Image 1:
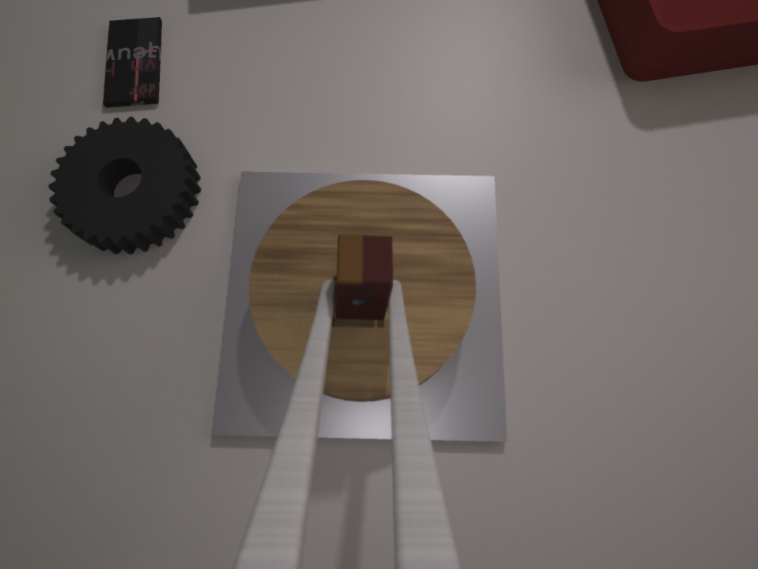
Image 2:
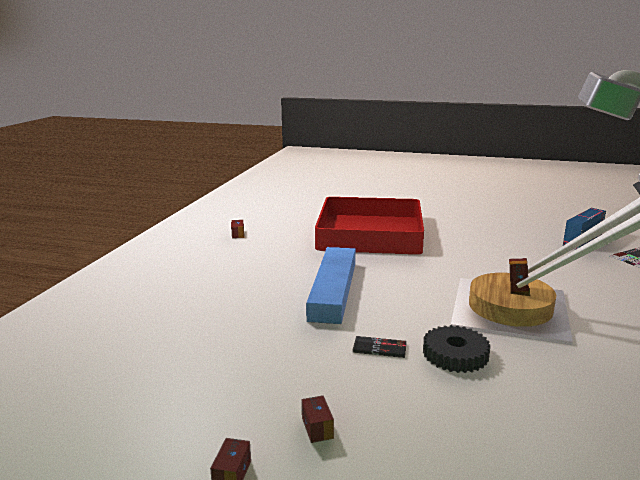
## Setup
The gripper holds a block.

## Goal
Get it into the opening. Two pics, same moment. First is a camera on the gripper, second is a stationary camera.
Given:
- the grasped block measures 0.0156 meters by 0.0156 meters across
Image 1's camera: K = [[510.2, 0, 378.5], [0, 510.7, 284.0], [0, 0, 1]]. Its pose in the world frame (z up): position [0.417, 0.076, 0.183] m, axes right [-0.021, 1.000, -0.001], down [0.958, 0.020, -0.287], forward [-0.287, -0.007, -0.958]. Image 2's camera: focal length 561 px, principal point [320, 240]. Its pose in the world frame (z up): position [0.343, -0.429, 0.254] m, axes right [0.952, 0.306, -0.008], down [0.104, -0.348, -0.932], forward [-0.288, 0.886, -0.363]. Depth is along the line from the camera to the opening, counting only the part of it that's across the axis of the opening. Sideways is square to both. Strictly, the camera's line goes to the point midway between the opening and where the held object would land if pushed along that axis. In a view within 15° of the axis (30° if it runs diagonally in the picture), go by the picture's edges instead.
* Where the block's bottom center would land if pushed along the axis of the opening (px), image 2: [519, 290]

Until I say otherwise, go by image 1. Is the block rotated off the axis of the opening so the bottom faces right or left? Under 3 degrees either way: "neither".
Left

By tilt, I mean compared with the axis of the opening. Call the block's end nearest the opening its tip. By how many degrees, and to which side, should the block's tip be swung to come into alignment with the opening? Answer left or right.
6.5 degrees, right
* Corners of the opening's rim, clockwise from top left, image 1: [333, 276], [385, 277], [384, 327], [331, 326]
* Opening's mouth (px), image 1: [358, 301]
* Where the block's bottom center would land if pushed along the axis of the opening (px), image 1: [360, 299]
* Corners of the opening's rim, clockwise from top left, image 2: [510, 285], [529, 288], [530, 296], [510, 293]
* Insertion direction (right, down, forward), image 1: [0.00, 0.29, 0.96]
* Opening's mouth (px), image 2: [520, 291]

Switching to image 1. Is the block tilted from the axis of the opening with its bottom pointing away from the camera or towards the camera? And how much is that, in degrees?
Towards, 8.2 degrees

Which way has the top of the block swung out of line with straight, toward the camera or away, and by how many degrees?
Away from the camera, 8.2°
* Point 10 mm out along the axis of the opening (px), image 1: [357, 293]
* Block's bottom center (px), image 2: [519, 288]
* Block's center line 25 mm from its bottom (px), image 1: [364, 261]

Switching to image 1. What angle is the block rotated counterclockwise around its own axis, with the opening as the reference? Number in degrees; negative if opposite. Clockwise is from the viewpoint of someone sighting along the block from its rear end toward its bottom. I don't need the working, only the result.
+1.2
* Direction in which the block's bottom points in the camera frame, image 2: [0.13, 0.96, 0.24]
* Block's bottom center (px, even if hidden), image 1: [359, 298]

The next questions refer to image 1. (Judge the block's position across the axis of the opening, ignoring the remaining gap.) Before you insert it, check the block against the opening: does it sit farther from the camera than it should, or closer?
Farther

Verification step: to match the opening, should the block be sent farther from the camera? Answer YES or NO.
NO
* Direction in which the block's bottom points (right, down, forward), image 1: [-0.09, 0.43, 0.90]
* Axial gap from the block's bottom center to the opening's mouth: 1.9 mm
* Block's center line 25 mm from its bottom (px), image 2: [518, 262]
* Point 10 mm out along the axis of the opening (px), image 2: [521, 281]
